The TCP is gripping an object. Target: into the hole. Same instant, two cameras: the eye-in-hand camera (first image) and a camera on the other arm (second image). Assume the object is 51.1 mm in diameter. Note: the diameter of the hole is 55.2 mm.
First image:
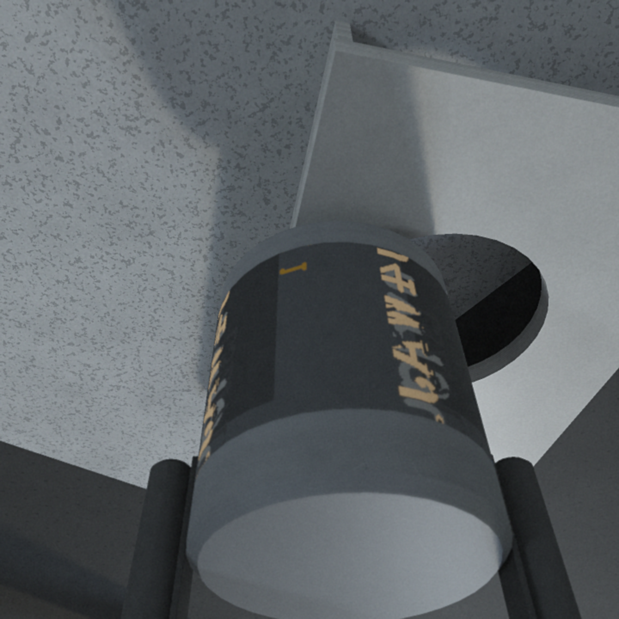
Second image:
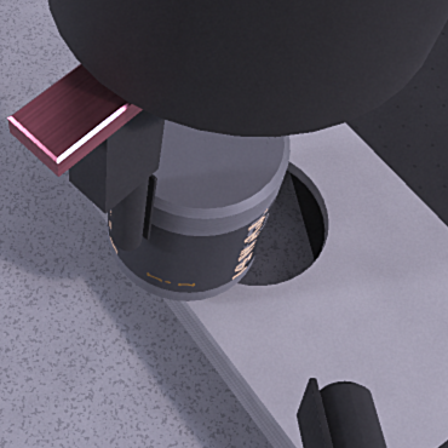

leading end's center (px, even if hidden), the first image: (333,307)
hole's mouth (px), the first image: (433,323)
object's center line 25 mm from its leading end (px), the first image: (338,394)
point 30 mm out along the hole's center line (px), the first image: (456,424)
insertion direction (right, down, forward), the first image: [-0.01, -0.70, 0.72]
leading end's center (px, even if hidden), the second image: (182,234)
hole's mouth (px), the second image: (250,214)
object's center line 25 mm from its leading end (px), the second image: (188,197)
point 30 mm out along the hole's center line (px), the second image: (265,170)
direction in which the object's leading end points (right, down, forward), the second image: [0.01, 0.52, 0.86]
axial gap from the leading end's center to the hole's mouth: 4.8 mm
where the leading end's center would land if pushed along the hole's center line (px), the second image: (180,240)
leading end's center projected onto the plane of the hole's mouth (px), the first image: (332,293)
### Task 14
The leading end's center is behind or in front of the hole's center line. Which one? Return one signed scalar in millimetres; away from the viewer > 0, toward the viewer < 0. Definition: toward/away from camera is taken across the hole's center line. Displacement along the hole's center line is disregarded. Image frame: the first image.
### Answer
-14.9
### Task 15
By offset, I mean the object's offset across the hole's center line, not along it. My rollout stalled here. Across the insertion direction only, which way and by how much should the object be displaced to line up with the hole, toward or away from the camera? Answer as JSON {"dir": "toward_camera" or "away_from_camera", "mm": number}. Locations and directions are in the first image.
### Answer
{"dir": "away_from_camera", "mm": 14.9}
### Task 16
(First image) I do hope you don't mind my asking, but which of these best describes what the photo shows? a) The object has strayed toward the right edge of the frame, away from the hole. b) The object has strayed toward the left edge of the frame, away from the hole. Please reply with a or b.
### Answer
b
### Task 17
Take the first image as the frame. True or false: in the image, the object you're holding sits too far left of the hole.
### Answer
True
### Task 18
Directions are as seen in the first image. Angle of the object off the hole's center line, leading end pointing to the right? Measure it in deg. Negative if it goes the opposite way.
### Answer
0
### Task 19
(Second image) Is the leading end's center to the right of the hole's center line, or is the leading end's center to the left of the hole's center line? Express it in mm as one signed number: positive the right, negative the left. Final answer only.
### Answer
-20.8
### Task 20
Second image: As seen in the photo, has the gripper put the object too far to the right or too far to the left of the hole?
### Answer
It has put it too far to the left.
